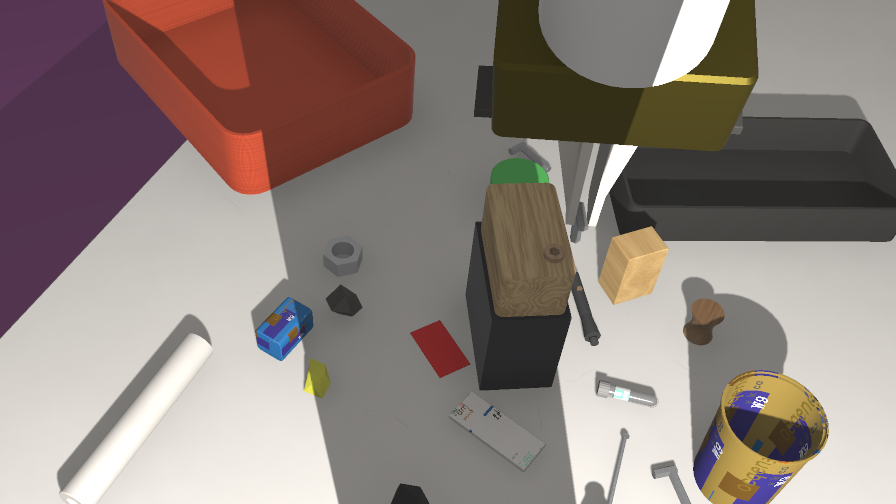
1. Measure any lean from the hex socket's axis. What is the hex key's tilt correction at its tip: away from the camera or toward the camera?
The tip needs 15.5° toward the camera.
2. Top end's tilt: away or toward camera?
toward
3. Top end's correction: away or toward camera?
away
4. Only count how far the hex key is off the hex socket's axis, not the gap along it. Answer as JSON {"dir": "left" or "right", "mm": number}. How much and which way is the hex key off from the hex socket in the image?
{"dir": "right", "mm": 10}
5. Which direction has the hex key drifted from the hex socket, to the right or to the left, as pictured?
It has drifted to the right.
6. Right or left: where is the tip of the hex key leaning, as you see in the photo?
right
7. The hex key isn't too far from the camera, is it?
Yes, it is.
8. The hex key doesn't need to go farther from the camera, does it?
No, it doesn't.
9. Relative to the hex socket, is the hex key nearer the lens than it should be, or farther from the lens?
Farther
